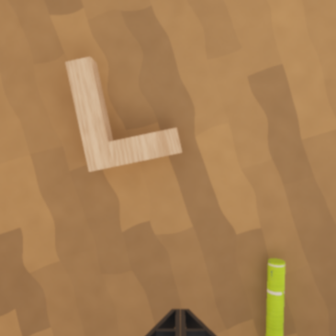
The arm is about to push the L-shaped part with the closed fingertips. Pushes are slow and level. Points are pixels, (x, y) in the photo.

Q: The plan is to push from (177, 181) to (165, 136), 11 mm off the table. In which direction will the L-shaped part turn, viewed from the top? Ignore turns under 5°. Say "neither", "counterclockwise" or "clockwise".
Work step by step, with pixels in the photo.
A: In the photo, it goes mostly up.
The center of mass is at (113, 127).
The push's line passes right of the center of mass.
Pushing up, right of the center of mass, turns it counterclockwise.
Answer: counterclockwise
